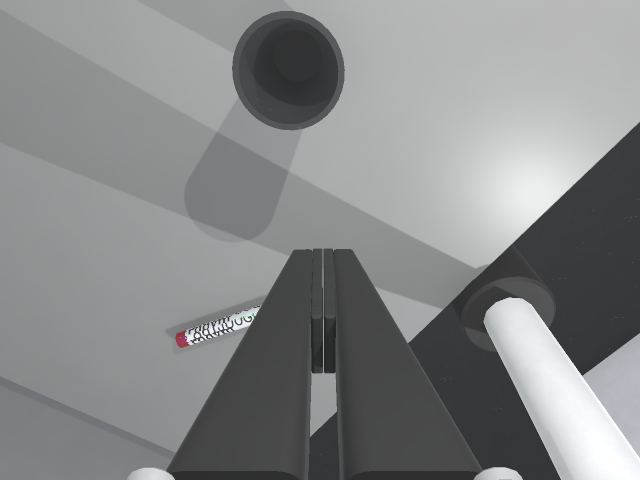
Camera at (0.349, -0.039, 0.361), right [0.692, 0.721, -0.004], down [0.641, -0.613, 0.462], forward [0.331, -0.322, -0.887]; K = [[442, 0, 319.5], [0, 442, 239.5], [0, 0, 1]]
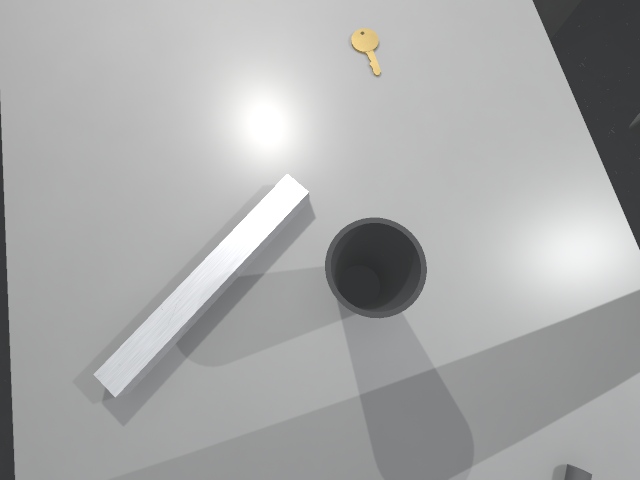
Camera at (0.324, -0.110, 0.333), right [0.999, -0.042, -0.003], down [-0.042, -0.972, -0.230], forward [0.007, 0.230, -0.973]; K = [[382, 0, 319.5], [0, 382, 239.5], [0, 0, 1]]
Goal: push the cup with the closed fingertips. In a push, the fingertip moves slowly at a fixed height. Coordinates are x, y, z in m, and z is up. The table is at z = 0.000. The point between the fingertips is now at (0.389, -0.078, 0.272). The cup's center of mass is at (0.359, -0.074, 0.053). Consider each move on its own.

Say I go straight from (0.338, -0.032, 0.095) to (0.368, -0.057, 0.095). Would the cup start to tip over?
Yes.

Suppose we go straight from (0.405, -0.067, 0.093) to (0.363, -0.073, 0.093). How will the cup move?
It starts to tip over.

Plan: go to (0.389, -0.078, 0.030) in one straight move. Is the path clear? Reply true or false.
false

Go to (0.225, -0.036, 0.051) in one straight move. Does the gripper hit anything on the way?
No.
